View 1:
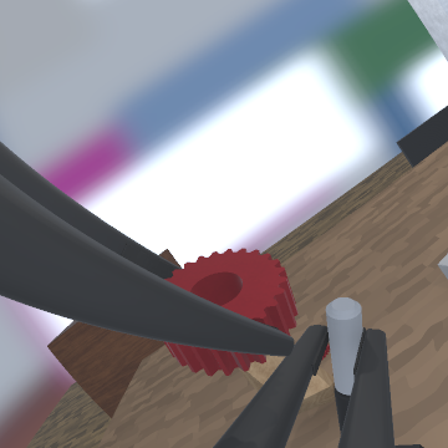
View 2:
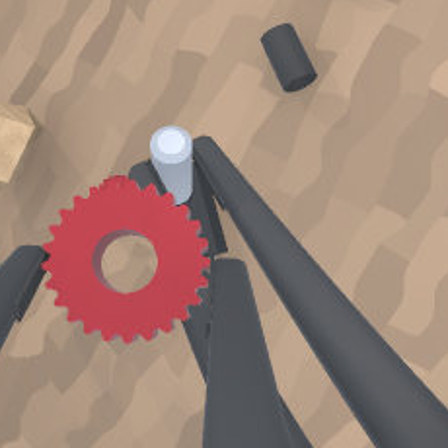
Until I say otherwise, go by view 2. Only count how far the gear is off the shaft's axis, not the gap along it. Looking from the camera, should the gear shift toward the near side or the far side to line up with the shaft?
Far side
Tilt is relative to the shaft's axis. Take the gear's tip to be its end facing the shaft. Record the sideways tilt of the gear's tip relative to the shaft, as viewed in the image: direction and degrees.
Right, 3.8°
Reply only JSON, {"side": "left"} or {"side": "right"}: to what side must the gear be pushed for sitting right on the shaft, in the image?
{"side": "right"}
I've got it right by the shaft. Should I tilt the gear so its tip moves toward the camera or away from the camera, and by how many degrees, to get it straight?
Tip toward the camera, 7.3°
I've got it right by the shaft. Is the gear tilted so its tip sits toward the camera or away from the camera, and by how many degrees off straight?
Tip away from the camera, 7.3°
